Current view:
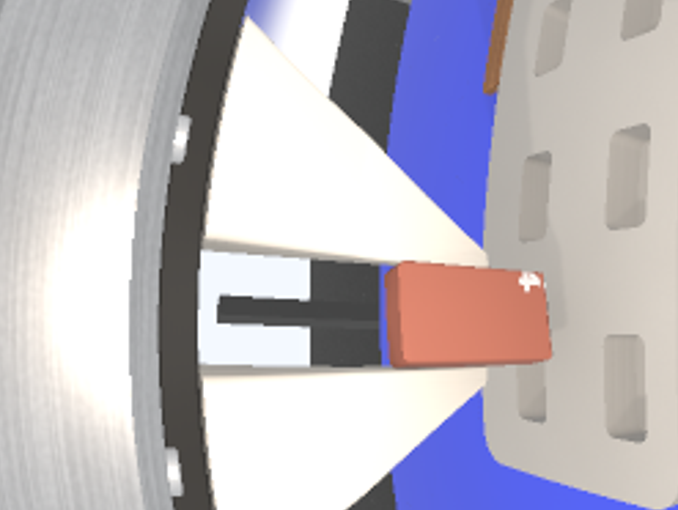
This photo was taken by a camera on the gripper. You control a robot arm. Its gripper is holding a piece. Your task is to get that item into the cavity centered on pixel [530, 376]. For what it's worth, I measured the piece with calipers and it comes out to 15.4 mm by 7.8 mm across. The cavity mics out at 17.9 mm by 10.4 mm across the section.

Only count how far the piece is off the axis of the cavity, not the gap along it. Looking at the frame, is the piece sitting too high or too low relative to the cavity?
Too high

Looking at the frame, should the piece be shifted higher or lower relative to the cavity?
Lower

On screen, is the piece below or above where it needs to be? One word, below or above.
above

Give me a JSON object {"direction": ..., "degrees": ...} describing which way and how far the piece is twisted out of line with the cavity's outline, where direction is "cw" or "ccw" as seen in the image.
{"direction": "ccw", "degrees": 11}

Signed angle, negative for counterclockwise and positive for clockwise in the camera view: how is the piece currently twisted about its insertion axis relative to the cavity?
-11°

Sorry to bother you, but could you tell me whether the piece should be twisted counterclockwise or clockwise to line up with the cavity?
Clockwise

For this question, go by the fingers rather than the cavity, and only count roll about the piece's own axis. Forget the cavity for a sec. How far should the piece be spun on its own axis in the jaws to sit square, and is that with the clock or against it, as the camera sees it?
11 degrees with the clock

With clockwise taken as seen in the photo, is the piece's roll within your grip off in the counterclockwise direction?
Yes

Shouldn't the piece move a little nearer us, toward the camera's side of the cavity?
No

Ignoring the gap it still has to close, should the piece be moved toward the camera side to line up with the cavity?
No

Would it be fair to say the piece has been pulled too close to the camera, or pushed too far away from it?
pulled
